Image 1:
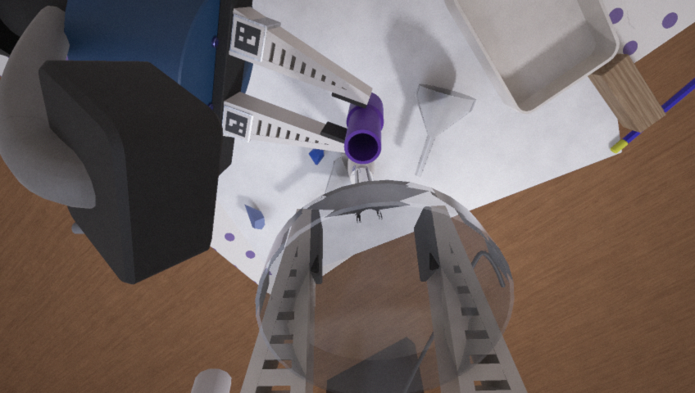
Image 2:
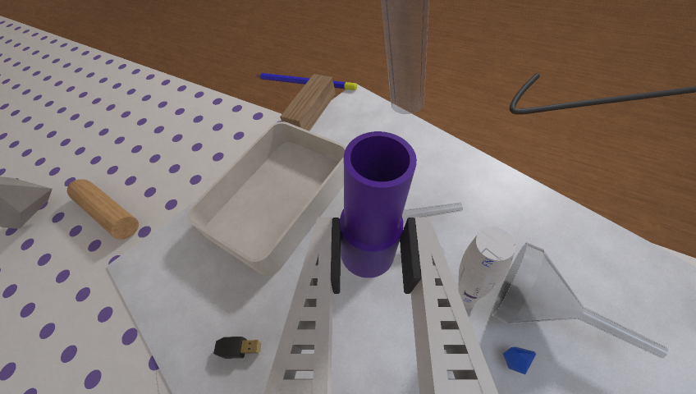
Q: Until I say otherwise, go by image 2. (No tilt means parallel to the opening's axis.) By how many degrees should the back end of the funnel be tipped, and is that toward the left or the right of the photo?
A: 10°, toward the right.
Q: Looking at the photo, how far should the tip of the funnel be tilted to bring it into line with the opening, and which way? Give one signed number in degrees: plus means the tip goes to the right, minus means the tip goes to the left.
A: -10°
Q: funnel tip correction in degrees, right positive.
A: -10
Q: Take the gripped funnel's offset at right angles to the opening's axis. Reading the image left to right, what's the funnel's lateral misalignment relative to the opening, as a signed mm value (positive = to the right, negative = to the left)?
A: +4.1 mm
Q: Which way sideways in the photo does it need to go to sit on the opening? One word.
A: left
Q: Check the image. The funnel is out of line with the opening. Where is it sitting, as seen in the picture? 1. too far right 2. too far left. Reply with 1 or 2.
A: 1
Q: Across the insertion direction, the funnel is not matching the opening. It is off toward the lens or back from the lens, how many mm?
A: Back from the lens, 2.8 mm.
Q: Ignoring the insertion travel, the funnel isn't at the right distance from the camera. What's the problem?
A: It's too far from the camera.
